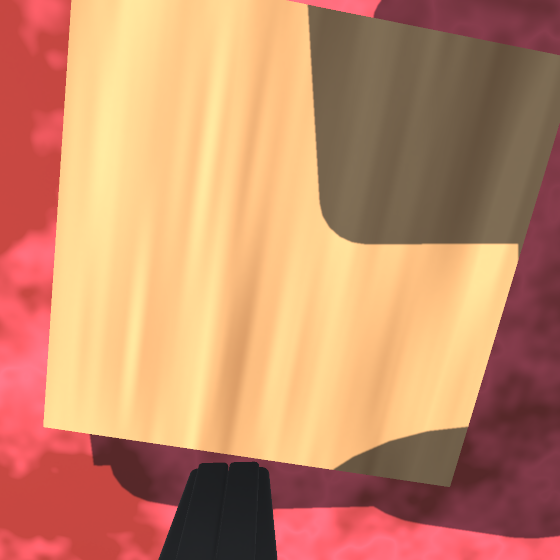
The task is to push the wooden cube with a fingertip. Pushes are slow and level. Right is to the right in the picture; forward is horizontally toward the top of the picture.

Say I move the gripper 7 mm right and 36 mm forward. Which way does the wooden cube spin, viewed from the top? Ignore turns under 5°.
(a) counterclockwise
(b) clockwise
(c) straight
c
